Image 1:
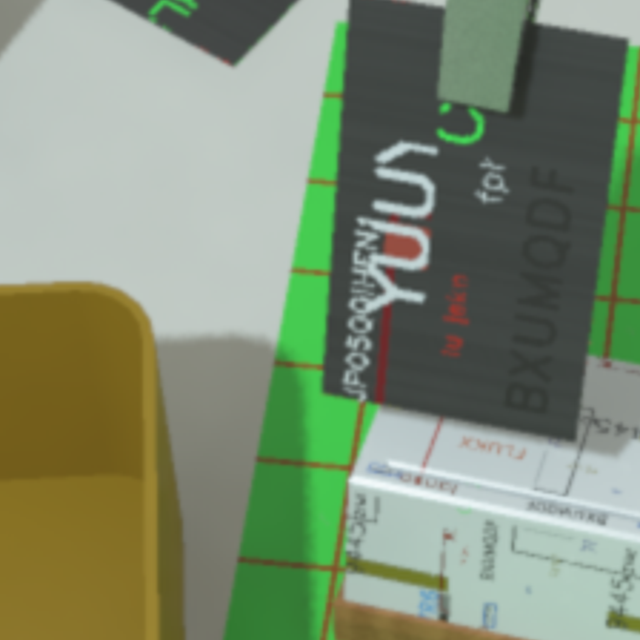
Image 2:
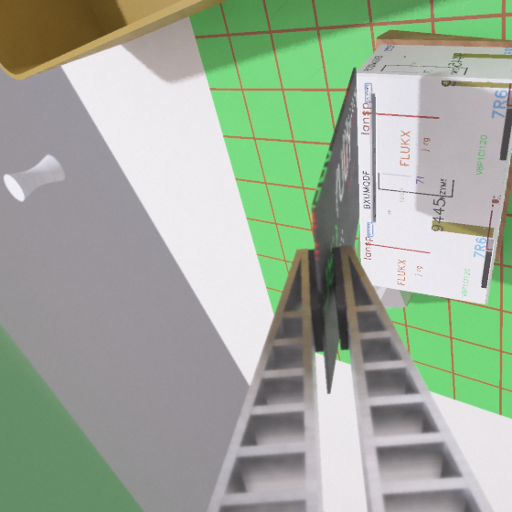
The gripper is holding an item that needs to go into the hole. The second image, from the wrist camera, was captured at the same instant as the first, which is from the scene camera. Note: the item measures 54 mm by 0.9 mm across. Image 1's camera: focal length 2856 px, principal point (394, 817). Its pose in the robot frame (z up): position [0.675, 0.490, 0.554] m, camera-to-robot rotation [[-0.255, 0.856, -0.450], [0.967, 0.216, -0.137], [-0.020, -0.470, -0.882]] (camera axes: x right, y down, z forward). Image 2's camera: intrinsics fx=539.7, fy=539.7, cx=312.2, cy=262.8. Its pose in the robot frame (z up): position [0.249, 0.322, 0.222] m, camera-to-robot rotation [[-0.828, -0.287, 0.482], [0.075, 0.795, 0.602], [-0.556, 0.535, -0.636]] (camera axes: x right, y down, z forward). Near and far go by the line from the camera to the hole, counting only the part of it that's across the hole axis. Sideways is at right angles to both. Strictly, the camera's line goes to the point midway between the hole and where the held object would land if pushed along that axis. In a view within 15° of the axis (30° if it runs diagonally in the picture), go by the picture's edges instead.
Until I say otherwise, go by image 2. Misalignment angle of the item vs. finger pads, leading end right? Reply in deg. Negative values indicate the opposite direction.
11
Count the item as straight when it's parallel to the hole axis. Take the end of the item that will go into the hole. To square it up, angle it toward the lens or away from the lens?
Toward the lens
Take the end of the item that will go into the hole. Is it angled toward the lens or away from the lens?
Away from the lens
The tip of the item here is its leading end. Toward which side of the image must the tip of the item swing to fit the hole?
Right
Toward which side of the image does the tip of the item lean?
Left
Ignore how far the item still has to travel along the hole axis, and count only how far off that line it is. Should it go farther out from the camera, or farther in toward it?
Farther out from the camera, 12.5 mm.
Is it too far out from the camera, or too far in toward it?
Too far in toward the camera, 12.5 mm.
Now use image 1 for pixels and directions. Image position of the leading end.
(447, 417)
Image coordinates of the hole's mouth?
(513, 491)
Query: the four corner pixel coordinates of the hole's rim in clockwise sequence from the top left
(393, 464), (637, 514), (636, 519), (391, 468)
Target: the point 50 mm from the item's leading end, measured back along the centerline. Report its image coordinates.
(470, 192)
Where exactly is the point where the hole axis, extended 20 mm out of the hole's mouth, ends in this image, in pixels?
(521, 418)
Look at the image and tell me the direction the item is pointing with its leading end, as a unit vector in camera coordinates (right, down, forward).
[-0.08, 0.79, 0.61]
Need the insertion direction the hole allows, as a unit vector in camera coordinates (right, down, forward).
[-0.04, 0.66, 0.75]
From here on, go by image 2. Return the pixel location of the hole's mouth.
(373, 163)
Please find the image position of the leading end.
(356, 146)
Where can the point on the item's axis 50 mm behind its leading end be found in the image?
(340, 225)
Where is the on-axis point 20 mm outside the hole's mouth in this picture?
(359, 189)
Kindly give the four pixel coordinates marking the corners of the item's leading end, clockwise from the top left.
(353, 71), (356, 71), (359, 210), (357, 210)
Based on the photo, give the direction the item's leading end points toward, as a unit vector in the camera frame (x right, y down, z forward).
[0.15, -0.60, 0.79]
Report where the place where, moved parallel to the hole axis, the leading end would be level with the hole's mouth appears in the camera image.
(370, 126)
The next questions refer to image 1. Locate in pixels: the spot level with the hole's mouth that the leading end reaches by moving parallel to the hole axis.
(443, 480)
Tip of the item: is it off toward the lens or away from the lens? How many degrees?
Toward the lens, 11°
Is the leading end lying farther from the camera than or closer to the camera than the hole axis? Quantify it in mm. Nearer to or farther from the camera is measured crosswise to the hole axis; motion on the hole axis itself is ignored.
farther, 1.5 mm
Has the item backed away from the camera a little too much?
Yes
